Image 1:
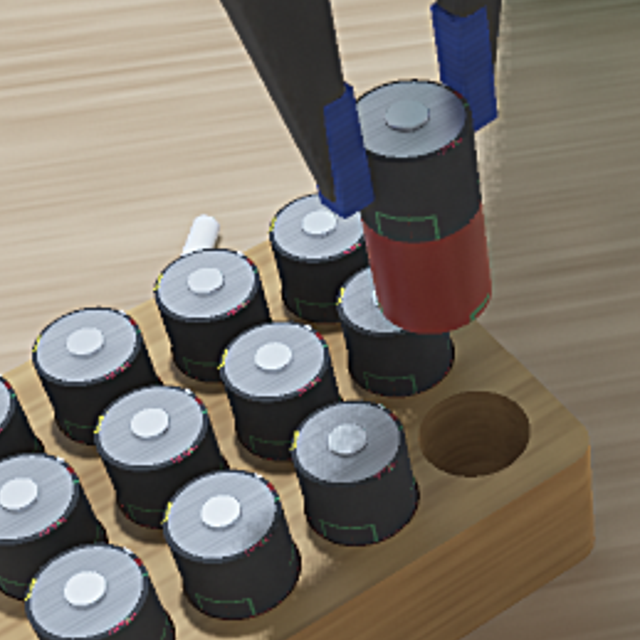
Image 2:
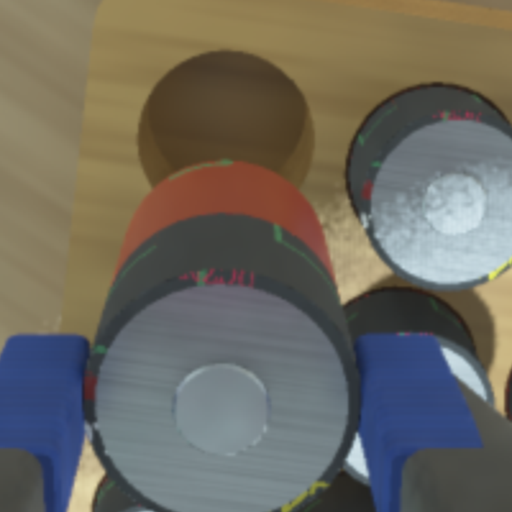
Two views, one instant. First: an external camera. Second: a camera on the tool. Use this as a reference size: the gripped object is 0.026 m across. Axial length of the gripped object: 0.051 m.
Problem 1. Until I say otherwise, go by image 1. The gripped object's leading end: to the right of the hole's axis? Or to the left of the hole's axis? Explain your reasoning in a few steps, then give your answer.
Leading end at (434, 293), hole at (474, 433)
Gap along the axis ≈ 43.9 mm
Pushed straight in, it lands at (454, 418)
Its miss has a component of 18.0 px to the left
Scale that way ≈ 4.09 px/mm
Offset = 18.0 / 4.09 = 4.4 mm
Answer: left

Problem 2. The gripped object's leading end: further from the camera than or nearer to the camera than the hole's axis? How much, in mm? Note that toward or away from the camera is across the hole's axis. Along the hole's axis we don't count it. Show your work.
Leading end at (434, 293), hole at (474, 433)
Gap along the axis ≈ 43.9 mm
Pushed straight in, it lands at (454, 418)
Its miss has a component of 17.5 px further from the camera
Scale that way ≈ 3.09 px/mm
Offset = 17.5 / 3.09 = 5.7 mm
Answer: further, 5.7 mm
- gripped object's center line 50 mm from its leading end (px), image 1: (407, 118)
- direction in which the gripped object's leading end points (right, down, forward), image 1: [0.02, 0.62, 0.79]
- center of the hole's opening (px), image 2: (226, 141)
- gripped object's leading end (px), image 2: (225, 261)
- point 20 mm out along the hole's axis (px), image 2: (225, 167)
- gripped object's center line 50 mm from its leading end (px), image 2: (221, 406)
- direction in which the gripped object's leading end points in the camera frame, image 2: [0.01, -0.36, 0.93]
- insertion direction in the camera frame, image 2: [0.01, -0.36, 0.93]
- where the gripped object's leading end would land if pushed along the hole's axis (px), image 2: (227, 186)

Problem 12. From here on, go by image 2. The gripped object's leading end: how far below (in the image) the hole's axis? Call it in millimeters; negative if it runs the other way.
7.2

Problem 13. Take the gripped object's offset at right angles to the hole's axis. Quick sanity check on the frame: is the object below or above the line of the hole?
Below
